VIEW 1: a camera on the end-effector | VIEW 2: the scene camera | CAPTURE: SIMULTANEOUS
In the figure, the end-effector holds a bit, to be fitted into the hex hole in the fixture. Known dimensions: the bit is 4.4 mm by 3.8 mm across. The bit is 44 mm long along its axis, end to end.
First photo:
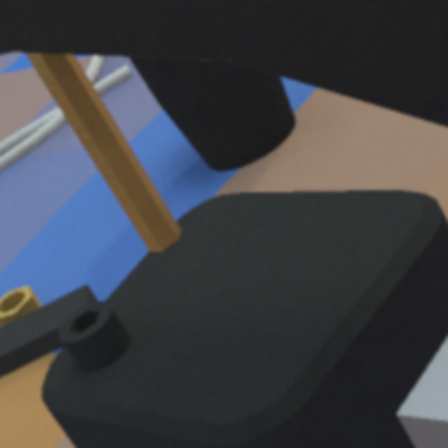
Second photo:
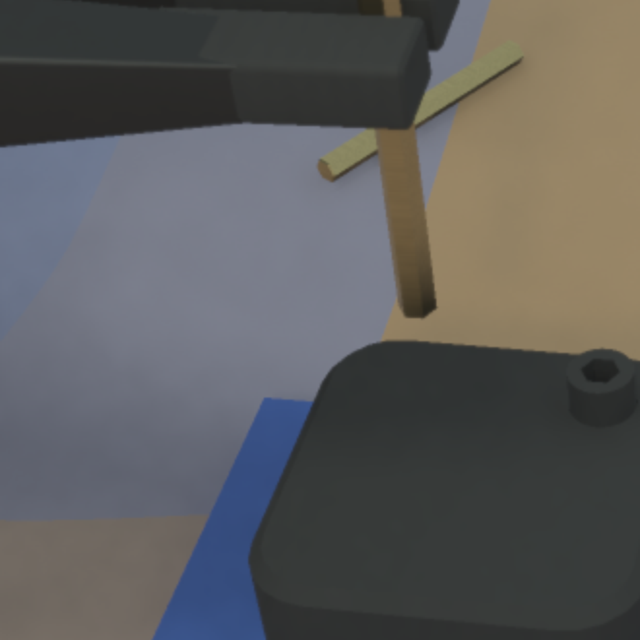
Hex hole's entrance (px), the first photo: (84, 321)
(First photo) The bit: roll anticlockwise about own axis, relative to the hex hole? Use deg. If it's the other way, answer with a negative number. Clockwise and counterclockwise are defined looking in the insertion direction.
2
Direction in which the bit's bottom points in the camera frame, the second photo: [-0.02, 0.76, 0.65]
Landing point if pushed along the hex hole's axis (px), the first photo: (208, 310)
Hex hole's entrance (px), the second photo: (600, 370)
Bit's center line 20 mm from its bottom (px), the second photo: (399, 165)
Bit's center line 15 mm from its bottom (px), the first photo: (101, 137)
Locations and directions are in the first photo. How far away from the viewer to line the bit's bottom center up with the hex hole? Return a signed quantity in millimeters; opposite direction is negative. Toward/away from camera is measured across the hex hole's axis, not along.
15
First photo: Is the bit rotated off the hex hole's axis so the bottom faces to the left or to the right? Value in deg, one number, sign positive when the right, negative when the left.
0
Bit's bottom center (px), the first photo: (166, 242)
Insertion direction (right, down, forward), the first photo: [0.54, 0.74, 0.41]
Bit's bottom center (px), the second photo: (417, 308)
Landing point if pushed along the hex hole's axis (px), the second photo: (427, 379)
